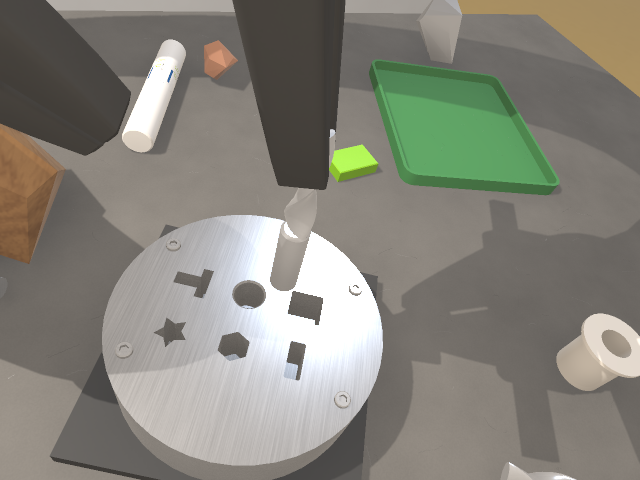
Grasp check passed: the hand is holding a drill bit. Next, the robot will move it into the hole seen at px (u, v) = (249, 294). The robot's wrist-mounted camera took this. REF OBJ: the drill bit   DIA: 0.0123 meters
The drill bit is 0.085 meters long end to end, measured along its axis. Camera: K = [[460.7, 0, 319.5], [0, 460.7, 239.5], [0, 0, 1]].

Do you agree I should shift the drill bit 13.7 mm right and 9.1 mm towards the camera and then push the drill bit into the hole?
Not yet. That move goes the wrong way. Move the drill bit 13.7 mm left and 9.1 mm towards the camera. Then push it straight in.
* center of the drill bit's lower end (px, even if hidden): x=283, y=281
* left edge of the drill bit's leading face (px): x=272, y=279
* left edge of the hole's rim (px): x=234, y=291
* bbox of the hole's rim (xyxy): [234, 281, 264, 307]
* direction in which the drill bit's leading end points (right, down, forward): [-0.20, 0.62, 0.76]
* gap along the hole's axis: 1.5 mm
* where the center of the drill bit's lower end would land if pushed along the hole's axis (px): x=282, y=283
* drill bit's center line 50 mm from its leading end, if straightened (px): x=301, y=207
